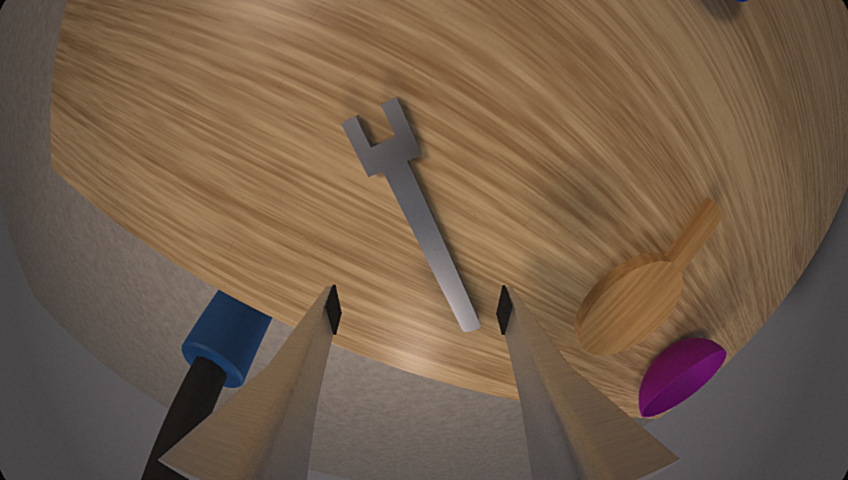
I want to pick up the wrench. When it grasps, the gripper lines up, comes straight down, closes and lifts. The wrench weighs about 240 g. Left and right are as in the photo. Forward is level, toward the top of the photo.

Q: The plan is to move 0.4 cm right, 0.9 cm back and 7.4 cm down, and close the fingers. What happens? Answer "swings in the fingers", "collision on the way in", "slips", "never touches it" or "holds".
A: holds

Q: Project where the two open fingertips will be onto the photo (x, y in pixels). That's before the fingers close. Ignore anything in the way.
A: [371, 233] and [478, 234]

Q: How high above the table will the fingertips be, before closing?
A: 0.5 cm
